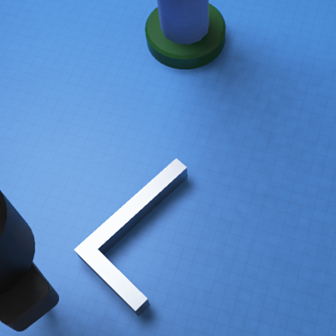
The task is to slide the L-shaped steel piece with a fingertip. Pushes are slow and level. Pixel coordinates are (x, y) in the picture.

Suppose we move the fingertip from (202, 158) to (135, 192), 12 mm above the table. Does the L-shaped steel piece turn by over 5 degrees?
Yes
